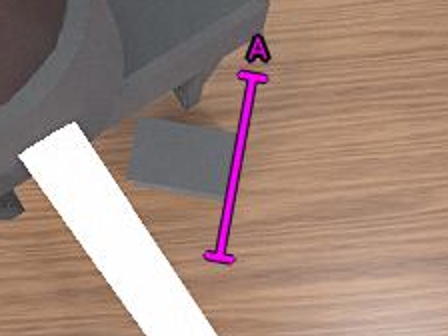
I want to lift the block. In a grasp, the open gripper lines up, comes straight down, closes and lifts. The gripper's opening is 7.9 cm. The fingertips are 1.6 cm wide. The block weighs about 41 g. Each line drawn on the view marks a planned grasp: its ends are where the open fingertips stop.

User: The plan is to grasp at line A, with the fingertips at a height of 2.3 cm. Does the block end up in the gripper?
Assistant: Yes
